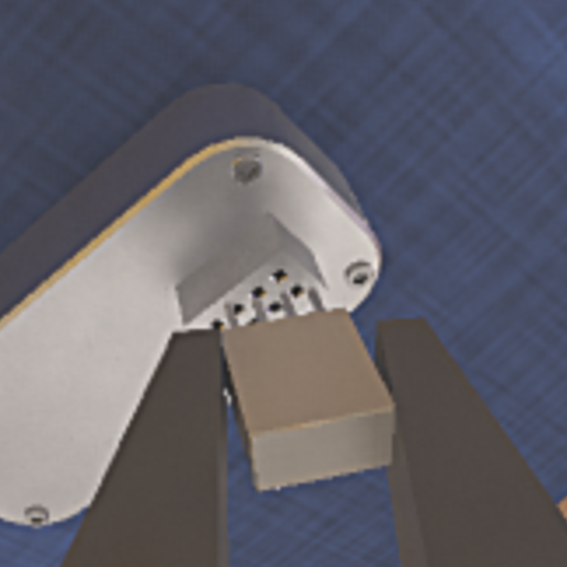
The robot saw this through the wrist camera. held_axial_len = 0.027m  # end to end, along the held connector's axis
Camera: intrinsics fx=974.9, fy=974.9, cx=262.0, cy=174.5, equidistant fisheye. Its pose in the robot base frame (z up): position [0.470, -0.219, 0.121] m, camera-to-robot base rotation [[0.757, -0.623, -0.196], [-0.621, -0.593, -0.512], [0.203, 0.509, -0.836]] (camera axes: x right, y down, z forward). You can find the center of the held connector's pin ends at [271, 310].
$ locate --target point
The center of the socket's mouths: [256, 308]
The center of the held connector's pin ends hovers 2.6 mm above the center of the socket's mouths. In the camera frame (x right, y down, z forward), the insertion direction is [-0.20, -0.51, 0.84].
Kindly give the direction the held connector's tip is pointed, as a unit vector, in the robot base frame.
[-0.07, -0.10, -0.99]
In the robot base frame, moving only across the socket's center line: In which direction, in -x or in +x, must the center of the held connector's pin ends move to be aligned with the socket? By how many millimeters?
-x, 2.0 mm
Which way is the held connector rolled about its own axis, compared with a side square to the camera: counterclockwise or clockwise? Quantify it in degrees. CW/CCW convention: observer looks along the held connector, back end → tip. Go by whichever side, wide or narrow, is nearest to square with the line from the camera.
clockwise, 13°
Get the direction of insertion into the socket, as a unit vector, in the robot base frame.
[0.00, 0.00, -1.00]
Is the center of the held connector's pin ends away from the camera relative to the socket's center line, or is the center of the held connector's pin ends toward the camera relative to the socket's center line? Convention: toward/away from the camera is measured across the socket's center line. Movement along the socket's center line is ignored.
toward
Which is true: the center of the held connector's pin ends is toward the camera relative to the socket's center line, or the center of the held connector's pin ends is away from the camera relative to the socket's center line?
toward
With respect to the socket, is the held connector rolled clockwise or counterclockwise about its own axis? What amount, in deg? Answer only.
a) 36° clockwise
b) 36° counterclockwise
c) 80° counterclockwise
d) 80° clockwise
a
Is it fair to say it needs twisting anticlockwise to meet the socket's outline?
Yes
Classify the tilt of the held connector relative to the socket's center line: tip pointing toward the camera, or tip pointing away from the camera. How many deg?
away, 7°
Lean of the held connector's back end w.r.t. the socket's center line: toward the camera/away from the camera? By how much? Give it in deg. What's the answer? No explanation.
toward, 7°
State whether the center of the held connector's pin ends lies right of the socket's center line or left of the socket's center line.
right
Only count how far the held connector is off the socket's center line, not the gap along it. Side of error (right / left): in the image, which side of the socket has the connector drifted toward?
Right
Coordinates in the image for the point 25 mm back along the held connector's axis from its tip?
[319, 437]
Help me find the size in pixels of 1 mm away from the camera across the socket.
6.0
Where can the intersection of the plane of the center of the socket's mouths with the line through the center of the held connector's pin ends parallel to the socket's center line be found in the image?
[266, 298]
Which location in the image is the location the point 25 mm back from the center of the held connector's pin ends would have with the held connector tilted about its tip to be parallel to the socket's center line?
[320, 456]
